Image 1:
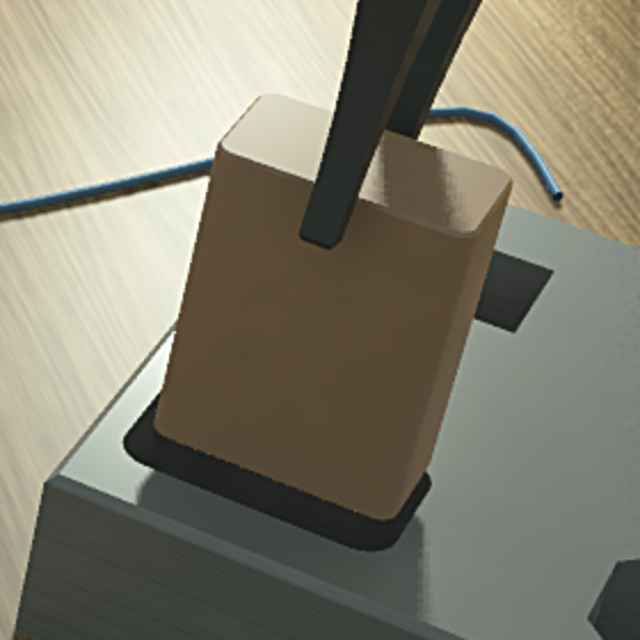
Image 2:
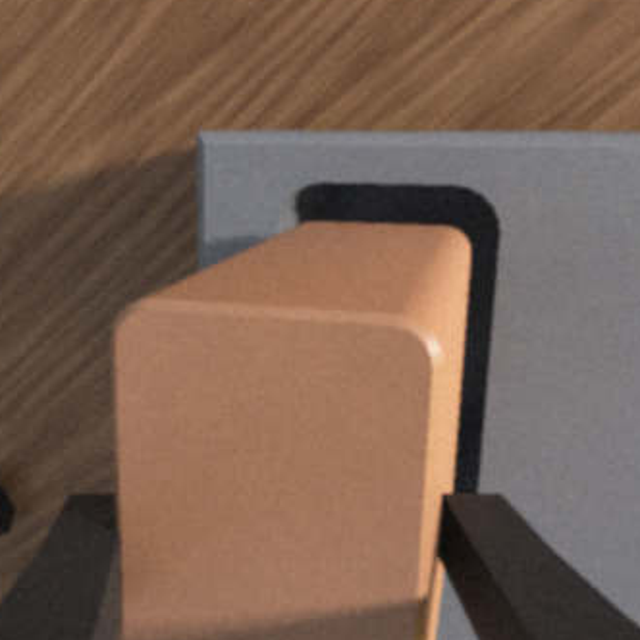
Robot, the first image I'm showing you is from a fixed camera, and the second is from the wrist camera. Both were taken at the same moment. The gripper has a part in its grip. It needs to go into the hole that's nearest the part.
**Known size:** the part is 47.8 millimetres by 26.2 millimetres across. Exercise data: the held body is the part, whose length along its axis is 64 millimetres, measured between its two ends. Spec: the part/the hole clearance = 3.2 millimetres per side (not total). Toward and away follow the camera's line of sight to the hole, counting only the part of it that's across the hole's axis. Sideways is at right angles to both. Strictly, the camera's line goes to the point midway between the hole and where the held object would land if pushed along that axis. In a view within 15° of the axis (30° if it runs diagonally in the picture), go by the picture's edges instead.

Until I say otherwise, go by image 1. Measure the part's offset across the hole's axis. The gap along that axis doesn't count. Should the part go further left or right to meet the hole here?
left

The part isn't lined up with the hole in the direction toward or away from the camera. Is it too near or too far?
Too near

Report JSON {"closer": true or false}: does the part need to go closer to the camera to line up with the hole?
{"closer": false}

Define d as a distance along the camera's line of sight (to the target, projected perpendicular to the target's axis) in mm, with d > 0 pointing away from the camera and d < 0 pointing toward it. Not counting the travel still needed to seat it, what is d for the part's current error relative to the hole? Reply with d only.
-0.8
